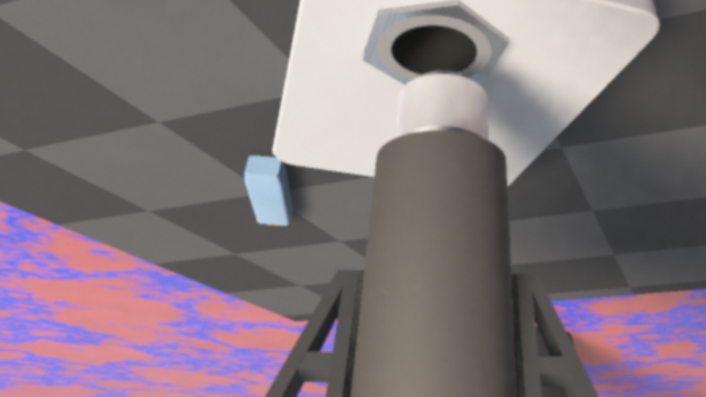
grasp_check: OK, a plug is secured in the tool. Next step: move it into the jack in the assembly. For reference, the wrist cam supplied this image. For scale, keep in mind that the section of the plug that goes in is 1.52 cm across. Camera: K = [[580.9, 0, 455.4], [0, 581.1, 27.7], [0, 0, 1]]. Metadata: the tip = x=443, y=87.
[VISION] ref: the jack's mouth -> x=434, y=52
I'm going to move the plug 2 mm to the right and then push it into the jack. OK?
No. That move goes the wrong way. Move the plug 2 mm to the left. Then slide it straight in.
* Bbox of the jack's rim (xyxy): [391, 24, 477, 76]
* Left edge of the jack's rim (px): x=390, y=50
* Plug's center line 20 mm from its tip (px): x=440, y=198
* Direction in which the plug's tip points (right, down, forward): [0.01, -0.78, 0.63]
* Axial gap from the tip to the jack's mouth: 8 mm
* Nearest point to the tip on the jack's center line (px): x=432, y=88
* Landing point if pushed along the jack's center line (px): x=444, y=51
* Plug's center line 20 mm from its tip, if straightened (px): x=440, y=198
